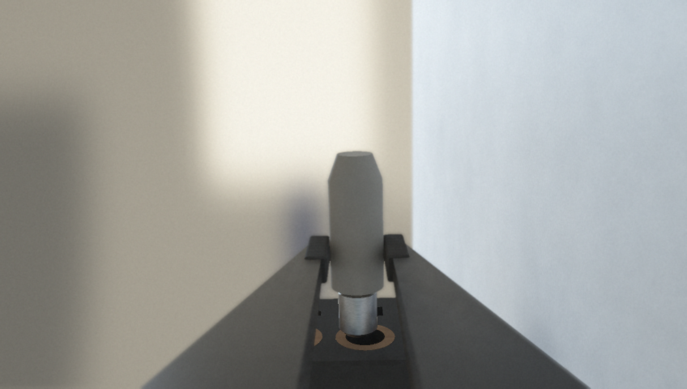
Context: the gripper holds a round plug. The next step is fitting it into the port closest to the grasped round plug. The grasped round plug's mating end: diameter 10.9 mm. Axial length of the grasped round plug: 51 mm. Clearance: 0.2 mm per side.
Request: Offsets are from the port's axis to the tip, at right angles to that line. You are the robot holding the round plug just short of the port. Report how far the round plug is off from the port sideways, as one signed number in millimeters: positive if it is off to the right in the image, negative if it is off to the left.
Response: -1.9 mm
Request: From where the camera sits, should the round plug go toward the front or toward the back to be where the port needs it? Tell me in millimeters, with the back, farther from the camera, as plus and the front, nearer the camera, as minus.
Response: +1.3 mm
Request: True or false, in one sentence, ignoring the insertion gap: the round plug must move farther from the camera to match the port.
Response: True, it must move farther from the camera.
